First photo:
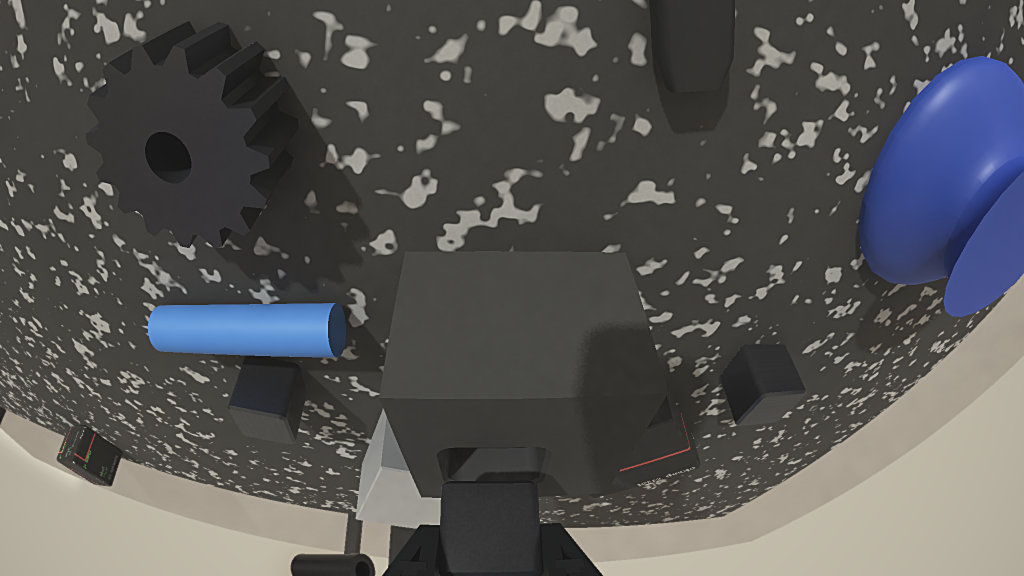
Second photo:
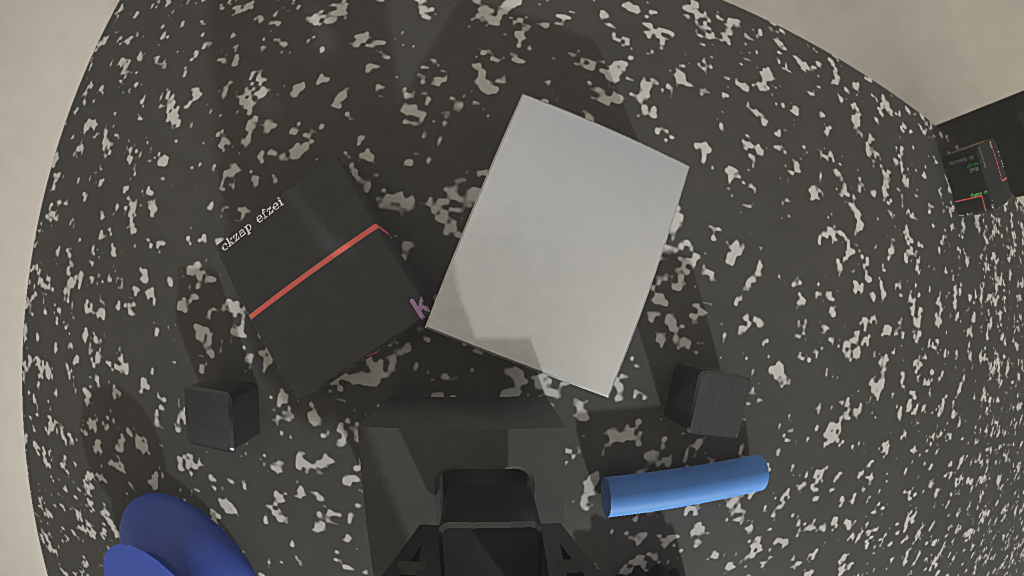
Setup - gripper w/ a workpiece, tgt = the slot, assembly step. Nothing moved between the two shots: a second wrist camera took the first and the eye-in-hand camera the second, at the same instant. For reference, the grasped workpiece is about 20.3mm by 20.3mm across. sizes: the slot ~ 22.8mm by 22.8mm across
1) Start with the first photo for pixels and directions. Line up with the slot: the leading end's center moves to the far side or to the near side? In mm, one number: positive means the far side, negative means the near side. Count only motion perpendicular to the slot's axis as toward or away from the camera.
-0.3
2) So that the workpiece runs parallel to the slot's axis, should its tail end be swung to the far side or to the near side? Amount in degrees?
0 deg
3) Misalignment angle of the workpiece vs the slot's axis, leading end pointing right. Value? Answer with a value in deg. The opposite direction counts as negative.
0
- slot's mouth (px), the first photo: (494, 469)
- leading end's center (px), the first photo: (489, 494)
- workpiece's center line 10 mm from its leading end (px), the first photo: (490, 536)
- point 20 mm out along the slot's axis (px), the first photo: (496, 552)
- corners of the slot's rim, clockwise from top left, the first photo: (439, 449), (548, 448), (538, 484), (448, 485)
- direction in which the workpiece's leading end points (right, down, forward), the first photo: [-0.04, -0.72, 0.69]
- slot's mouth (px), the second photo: (485, 511)
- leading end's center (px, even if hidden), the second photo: (489, 521)
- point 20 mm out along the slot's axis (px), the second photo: (485, 551)
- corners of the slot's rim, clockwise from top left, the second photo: (438, 470), (530, 469), (529, 547), (442, 548)
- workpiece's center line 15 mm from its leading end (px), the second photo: (490, 553)
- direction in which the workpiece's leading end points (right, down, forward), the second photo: [-0.06, 0.02, 1.00]
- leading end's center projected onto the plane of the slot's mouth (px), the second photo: (489, 510)
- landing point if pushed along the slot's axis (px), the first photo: (489, 469)
